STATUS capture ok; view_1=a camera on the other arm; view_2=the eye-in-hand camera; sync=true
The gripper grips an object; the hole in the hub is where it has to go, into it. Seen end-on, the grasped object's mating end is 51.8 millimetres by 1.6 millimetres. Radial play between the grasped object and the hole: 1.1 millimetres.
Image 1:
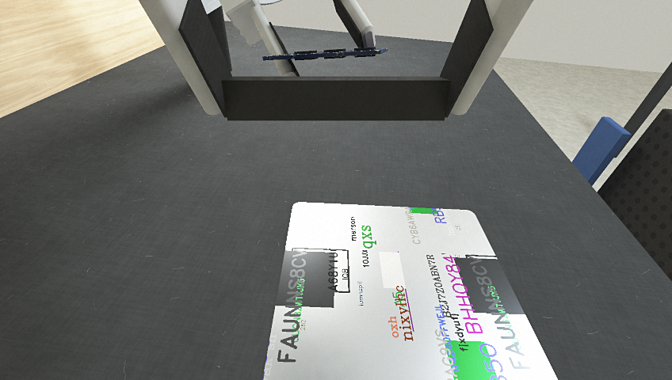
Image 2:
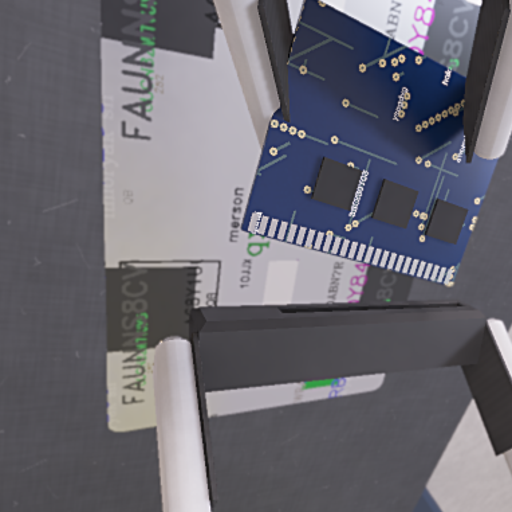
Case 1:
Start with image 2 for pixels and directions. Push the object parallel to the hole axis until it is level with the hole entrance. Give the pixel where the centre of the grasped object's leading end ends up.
(349, 328)
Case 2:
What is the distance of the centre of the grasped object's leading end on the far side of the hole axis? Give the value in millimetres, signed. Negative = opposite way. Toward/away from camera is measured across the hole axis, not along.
-19.6
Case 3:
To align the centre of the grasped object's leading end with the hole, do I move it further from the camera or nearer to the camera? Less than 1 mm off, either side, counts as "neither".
Further
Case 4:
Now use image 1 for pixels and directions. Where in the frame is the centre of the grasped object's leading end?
(318, 55)
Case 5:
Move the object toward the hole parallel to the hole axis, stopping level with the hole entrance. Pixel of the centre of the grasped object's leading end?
(316, 57)
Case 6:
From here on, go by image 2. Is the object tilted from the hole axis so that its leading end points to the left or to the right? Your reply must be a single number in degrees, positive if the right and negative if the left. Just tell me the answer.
-11
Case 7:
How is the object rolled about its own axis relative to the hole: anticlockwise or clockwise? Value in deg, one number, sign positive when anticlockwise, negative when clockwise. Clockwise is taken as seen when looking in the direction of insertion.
-3
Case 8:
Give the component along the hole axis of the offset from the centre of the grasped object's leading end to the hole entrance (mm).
15.7 mm
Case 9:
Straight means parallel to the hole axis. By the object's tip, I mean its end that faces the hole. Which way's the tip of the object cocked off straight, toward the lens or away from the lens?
Toward
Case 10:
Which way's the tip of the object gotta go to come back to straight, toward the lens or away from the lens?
Away
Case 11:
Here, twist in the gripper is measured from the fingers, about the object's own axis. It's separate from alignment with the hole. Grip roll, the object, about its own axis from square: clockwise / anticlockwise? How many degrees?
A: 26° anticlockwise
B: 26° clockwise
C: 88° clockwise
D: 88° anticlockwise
A
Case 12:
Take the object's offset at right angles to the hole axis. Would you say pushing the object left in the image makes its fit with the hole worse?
Yes
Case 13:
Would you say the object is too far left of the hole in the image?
Yes
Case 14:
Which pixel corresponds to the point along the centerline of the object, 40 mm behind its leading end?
(416, 76)
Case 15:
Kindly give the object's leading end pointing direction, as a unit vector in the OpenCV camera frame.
[-0.32, 0.93, 0.18]
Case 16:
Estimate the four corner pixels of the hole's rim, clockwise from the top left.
(278, 307), (457, 301), (465, 306), (283, 312)
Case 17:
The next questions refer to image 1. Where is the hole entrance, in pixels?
(356, 95)
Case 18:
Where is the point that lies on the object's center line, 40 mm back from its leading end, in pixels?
(338, 52)
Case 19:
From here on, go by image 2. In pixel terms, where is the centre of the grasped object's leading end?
(356, 261)
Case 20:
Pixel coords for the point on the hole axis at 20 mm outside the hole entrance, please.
(389, 232)
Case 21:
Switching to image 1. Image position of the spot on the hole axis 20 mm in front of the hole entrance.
(353, 88)
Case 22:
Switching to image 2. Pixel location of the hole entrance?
(379, 306)
